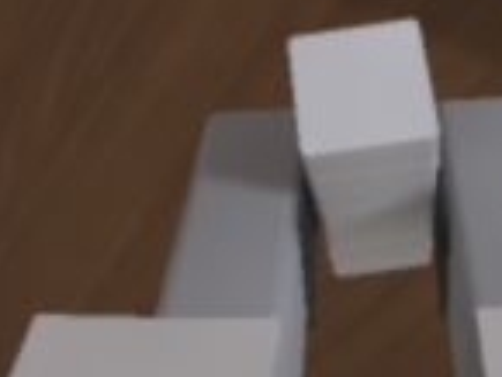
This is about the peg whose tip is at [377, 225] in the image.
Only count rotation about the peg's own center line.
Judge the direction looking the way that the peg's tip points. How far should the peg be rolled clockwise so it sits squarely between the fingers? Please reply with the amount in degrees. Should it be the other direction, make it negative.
+5
